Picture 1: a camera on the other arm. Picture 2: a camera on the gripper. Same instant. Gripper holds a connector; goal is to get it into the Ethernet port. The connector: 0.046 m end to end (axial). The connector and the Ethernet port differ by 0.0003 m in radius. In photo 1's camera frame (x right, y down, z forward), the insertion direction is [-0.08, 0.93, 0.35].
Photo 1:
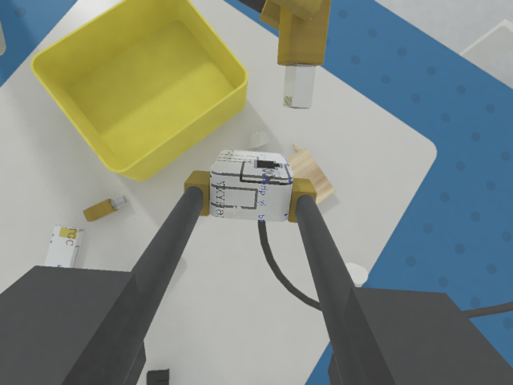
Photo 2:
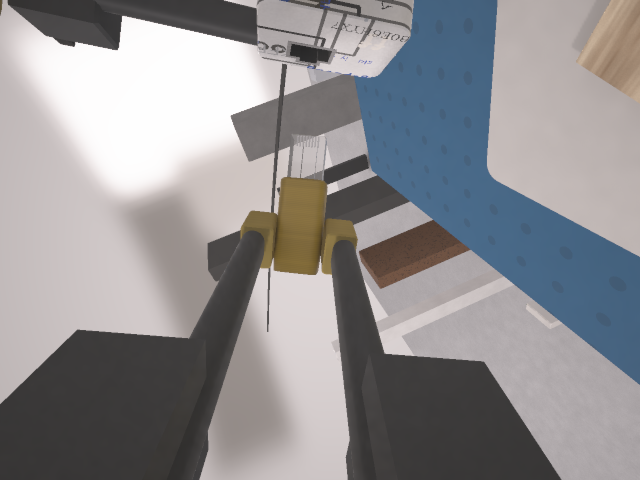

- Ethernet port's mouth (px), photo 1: [265, 164]
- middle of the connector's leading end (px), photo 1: [295, 107]
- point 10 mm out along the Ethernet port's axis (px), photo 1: [267, 139]
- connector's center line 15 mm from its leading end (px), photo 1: [299, 65]
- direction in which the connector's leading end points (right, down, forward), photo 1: [-0.04, 0.93, 0.37]
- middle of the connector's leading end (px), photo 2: [309, 137]
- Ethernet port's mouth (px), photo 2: [310, 53]
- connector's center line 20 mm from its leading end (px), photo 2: [303, 196]
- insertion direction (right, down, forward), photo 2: [0.09, -0.99, -0.06]
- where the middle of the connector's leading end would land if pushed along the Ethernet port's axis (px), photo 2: [315, 69]
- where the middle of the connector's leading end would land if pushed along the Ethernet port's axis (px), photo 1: [288, 164]

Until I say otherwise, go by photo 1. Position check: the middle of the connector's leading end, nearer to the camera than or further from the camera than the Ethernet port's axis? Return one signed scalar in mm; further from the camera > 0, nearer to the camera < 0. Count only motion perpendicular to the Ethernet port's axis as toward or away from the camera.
+4.0

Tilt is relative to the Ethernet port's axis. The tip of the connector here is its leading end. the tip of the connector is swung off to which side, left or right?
right

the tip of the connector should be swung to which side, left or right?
left

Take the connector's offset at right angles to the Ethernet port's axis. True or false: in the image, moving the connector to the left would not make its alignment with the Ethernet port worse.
True

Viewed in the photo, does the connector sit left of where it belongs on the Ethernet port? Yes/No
No

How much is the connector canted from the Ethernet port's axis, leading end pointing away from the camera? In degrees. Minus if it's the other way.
+1

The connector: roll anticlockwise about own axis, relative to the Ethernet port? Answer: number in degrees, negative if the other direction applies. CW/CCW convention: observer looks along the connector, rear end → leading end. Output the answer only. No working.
+14

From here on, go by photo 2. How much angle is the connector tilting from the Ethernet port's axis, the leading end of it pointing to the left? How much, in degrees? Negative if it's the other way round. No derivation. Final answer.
-1
